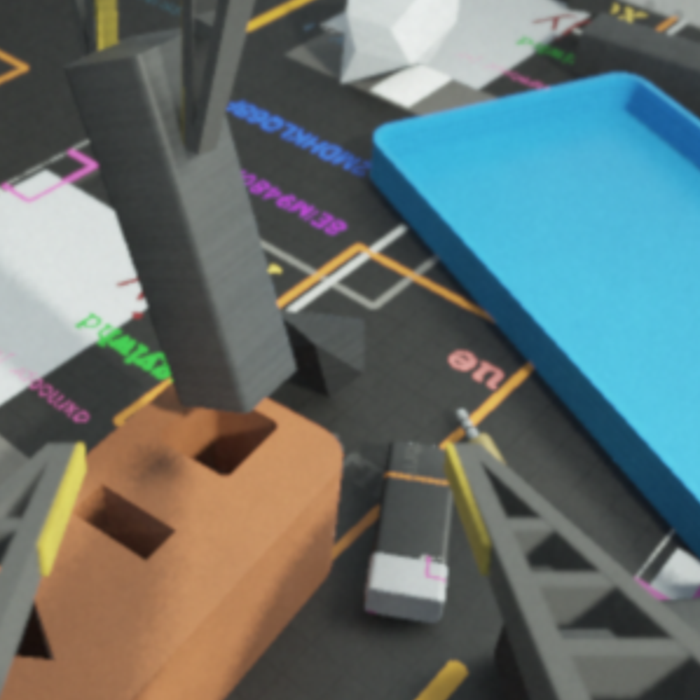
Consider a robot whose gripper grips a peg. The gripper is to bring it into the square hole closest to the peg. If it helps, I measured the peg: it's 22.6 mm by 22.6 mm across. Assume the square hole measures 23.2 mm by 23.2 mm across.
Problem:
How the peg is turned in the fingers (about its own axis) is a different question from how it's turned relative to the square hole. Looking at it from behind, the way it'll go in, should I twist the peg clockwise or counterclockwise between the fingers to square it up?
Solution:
clockwise

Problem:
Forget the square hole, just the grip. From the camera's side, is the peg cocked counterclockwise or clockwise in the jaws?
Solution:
counterclockwise

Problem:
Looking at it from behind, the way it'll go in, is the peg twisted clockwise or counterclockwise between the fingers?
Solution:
counterclockwise

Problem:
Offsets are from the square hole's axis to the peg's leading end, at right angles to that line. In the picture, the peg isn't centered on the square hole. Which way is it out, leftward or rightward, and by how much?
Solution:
Rightward, 5 mm

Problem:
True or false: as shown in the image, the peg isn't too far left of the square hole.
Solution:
True

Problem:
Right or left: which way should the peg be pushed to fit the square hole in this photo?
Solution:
It should be pushed to the left.

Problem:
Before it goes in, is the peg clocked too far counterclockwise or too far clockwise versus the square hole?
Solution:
counterclockwise

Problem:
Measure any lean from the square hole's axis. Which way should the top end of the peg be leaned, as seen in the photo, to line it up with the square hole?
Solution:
Right

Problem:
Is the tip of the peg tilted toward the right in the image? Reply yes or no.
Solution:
yes

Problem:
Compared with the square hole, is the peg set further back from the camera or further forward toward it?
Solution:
Further back

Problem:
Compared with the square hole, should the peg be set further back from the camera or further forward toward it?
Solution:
Further forward

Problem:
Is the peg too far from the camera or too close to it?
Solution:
Too far from the camera, by 4 mm.

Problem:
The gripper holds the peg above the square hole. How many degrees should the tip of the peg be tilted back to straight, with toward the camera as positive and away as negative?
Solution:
-18°

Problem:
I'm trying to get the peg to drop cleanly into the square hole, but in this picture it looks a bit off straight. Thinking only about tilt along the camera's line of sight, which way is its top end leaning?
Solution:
Away from the camera
